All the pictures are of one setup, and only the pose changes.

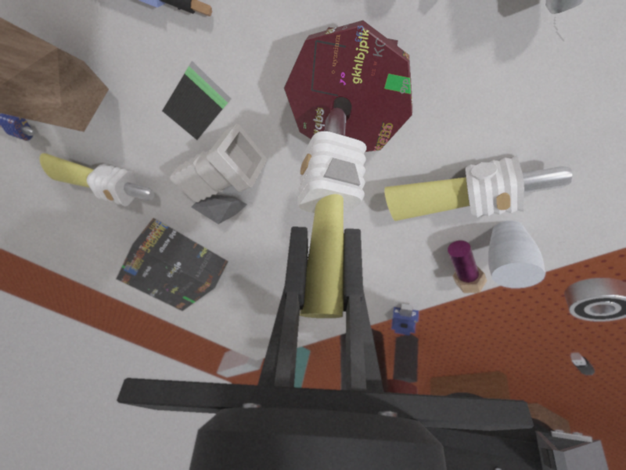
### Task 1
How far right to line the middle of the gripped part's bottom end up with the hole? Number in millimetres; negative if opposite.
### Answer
1

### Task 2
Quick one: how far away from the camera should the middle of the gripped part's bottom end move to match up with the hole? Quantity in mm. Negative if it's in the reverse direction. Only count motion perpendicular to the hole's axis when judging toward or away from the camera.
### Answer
1

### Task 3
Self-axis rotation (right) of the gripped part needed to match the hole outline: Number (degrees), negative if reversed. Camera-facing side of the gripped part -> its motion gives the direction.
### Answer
-17

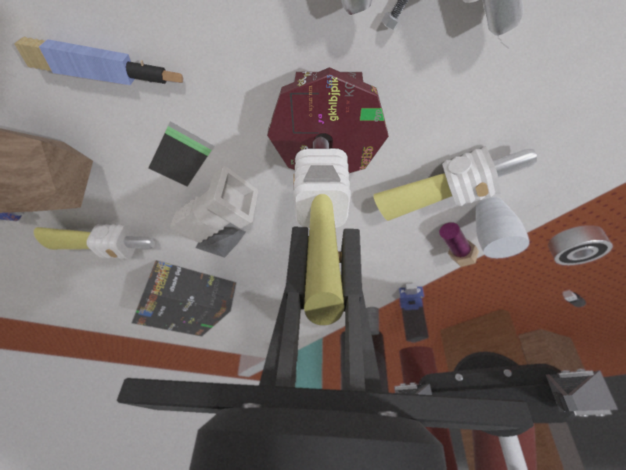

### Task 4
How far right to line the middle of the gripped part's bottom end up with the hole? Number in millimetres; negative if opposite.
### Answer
1

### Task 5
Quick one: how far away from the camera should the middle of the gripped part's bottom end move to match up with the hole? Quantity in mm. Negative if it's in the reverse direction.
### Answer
0

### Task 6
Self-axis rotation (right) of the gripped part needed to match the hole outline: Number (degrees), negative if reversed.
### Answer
0

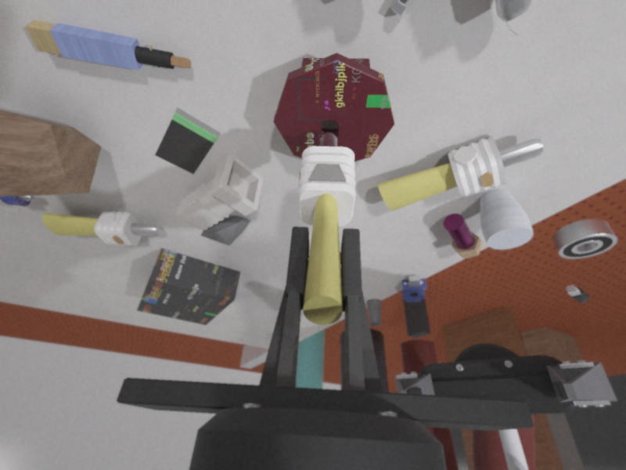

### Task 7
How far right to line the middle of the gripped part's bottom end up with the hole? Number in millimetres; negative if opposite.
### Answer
0

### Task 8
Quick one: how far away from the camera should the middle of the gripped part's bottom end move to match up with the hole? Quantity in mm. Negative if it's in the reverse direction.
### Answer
0

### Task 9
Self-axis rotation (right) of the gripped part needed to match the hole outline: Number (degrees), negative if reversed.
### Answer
0

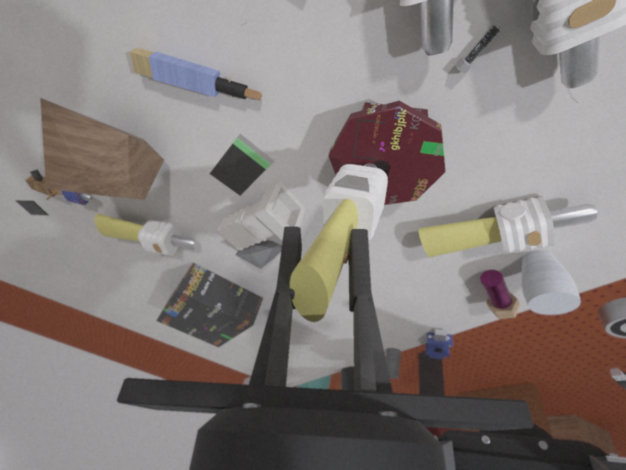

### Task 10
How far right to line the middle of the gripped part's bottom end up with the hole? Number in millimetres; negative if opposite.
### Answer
5

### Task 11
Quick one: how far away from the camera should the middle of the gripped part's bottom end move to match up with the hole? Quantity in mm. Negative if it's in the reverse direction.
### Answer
0

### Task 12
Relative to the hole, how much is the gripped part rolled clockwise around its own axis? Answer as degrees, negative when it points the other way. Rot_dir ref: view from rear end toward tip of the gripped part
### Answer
-5

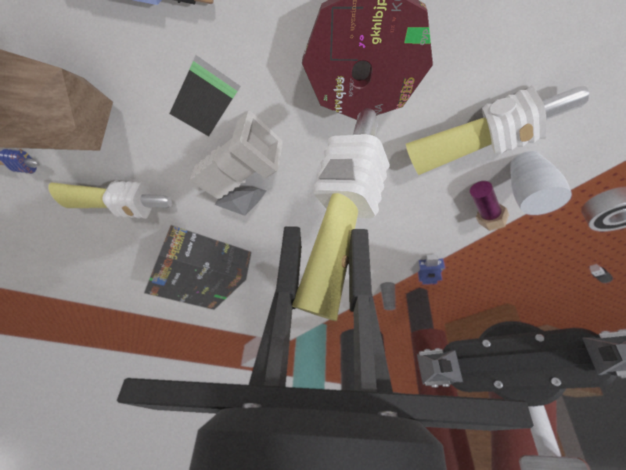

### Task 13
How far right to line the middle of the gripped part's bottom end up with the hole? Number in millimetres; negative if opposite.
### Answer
-2

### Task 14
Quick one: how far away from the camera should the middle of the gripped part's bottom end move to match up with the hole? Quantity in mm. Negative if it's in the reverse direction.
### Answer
-6

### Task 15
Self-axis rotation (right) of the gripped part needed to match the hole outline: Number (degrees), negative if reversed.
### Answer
22

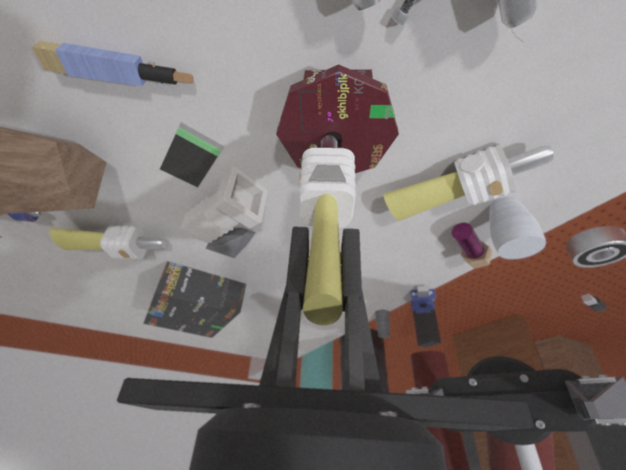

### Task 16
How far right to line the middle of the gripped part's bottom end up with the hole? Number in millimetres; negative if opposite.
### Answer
2

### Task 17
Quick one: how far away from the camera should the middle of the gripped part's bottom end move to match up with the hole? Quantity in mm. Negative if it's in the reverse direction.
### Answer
0

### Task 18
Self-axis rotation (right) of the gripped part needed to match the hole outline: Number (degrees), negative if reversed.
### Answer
-2

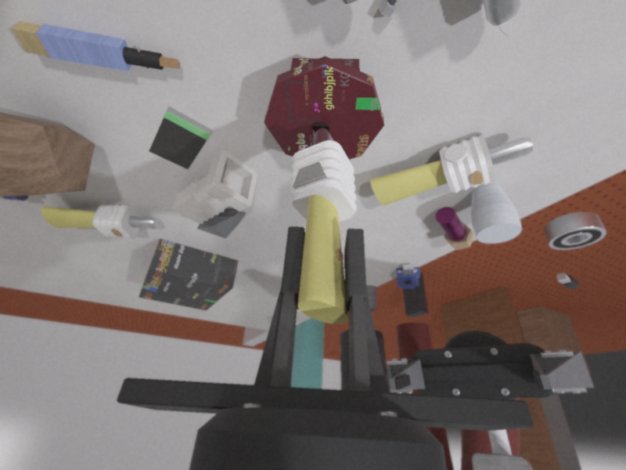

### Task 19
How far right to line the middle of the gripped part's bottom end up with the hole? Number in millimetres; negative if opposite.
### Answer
-2

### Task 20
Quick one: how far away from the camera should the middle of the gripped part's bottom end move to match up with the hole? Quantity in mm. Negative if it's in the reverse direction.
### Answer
4

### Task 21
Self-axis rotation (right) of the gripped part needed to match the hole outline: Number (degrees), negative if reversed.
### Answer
27

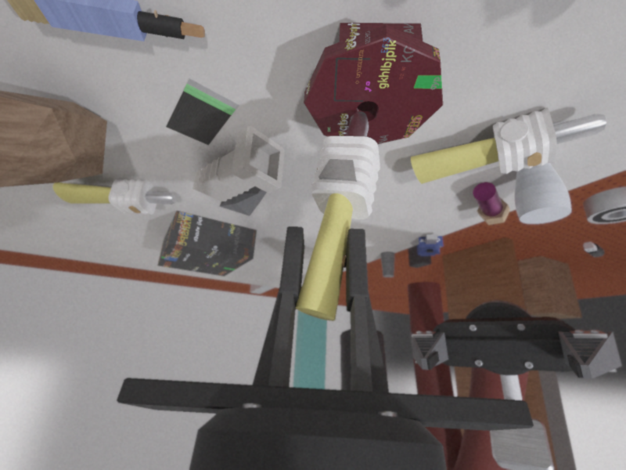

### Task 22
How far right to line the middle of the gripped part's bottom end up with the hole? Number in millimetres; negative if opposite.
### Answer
3

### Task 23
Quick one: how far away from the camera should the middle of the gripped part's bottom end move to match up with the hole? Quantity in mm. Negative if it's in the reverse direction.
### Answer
-1

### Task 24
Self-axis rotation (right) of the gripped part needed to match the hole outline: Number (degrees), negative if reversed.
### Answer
14
